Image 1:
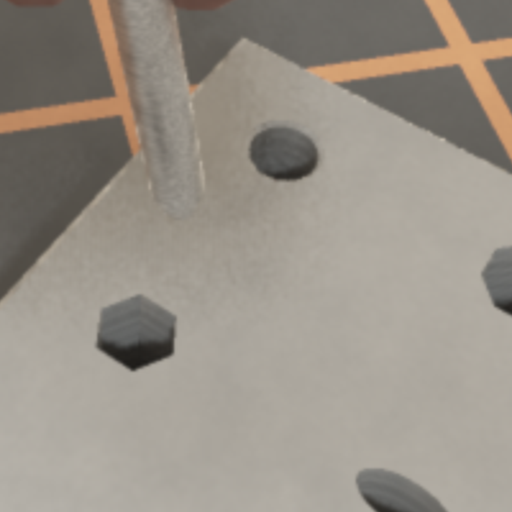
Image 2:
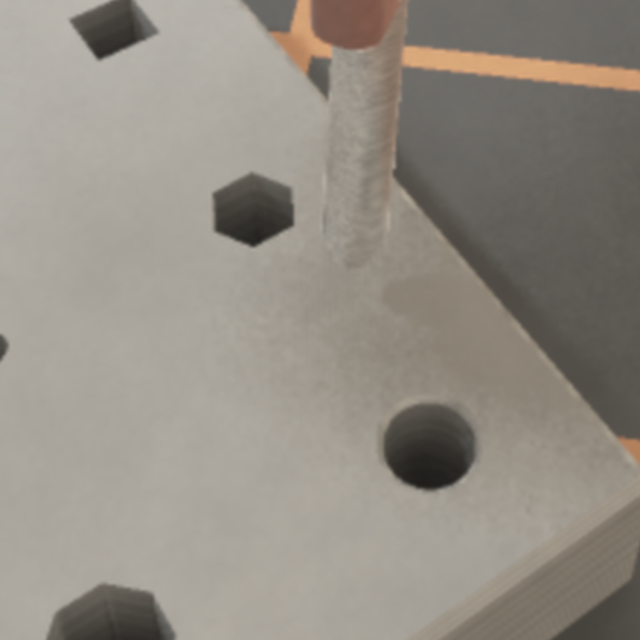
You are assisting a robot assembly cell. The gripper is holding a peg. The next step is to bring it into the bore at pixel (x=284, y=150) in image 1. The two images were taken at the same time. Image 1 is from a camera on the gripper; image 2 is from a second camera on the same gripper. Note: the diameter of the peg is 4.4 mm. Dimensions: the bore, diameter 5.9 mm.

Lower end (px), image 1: (181, 207)
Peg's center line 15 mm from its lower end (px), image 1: (156, 80)
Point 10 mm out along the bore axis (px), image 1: (296, 70)
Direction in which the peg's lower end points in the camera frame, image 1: [0.15, 0.73, 0.67]
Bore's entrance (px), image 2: (429, 441)
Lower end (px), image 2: (353, 255)
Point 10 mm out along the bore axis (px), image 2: (434, 355)
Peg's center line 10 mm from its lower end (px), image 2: (361, 143)
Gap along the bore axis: 3.4 mm
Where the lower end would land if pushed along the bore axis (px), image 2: (353, 285)
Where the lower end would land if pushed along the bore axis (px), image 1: (179, 232)
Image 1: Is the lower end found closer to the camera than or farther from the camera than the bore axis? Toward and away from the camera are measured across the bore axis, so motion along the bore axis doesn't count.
Closer
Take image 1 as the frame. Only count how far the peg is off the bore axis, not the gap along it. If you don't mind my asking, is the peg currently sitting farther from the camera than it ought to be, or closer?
closer
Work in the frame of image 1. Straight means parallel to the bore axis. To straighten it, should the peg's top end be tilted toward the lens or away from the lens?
Away from the lens, 2 degrees.
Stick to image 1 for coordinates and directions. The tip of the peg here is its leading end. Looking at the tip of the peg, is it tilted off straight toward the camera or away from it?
Away
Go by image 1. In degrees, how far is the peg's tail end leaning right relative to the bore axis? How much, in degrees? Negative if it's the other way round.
-9
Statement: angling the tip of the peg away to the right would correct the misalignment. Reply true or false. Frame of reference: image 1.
false
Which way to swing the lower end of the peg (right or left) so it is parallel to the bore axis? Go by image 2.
Right
